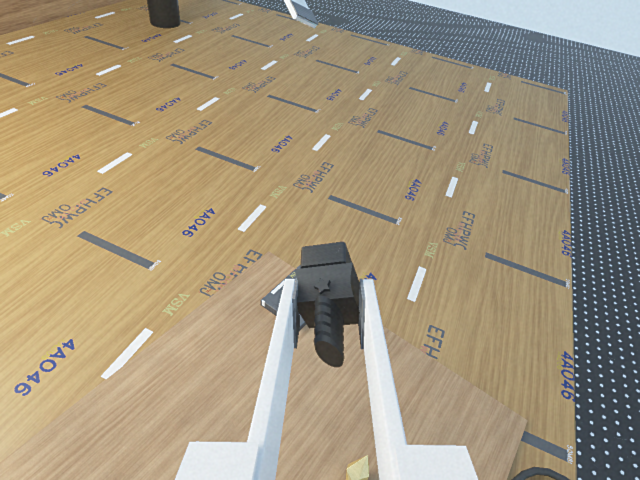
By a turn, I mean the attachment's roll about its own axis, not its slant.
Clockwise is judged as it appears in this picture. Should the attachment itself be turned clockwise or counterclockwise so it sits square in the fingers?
Clockwise
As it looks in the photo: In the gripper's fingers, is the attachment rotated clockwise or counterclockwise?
Counterclockwise
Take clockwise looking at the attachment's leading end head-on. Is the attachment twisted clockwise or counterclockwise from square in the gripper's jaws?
Clockwise
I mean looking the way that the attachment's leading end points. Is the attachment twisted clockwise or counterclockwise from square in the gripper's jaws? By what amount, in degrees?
Counterclockwise, 13°
